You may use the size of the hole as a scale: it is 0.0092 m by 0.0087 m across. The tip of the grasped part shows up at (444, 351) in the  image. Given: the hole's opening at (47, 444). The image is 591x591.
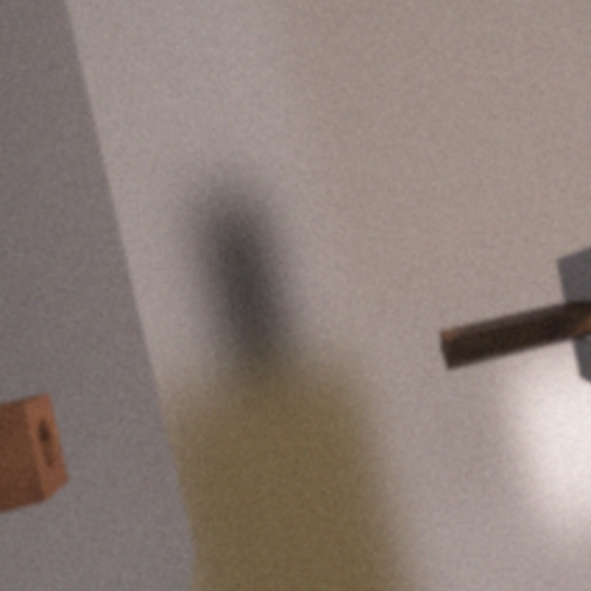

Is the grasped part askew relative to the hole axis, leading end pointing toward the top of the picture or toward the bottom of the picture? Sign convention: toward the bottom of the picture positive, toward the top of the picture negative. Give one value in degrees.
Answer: 0
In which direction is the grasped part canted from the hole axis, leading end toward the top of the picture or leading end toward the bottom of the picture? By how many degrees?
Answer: 0 degrees
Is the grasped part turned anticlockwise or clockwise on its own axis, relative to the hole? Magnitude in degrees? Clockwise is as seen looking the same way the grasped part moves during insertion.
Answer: Unclear from this view: probably between 16 degrees clockwise and 15 degrees anticlockwise. A closer look or another angle would help.
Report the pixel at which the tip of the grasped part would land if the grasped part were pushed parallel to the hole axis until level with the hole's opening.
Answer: (47, 443)
